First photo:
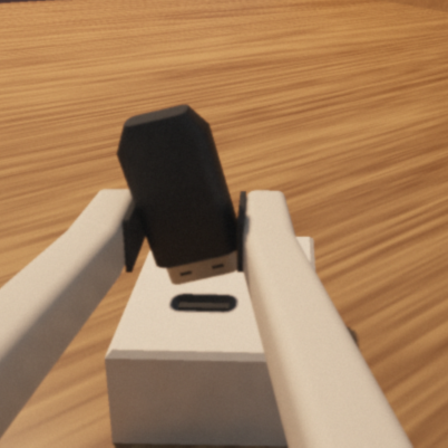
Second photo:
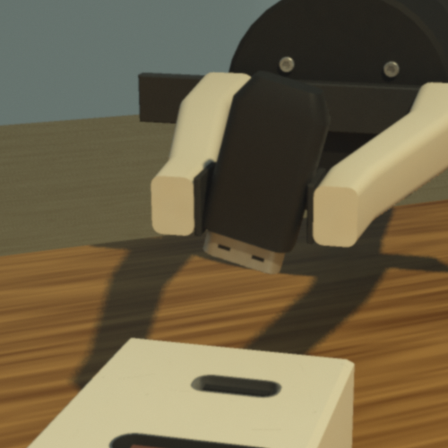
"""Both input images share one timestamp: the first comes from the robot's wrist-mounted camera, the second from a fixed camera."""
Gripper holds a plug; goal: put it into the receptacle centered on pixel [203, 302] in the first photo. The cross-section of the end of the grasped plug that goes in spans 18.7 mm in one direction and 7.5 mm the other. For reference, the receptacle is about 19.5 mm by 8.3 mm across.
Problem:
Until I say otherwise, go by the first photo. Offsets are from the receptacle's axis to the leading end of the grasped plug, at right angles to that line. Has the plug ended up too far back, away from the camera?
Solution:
No

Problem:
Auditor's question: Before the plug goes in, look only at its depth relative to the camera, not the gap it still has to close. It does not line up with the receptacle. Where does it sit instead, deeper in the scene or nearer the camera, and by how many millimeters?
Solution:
Nearer the camera, 19.2 mm

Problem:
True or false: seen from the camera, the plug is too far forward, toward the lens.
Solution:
True

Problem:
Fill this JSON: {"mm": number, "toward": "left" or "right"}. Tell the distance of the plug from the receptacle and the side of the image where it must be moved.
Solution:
{"mm": 0.9, "toward": "left"}

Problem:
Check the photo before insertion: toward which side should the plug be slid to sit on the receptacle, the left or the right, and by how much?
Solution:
The left, 0.9 mm

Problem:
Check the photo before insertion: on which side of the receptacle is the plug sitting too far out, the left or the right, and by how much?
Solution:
The right, 0.9 mm

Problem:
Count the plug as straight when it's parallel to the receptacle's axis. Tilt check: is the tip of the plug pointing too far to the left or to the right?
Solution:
right

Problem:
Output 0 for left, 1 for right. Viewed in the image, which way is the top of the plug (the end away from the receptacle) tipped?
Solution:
0

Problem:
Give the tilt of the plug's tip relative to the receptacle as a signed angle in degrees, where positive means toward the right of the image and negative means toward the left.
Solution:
+14°
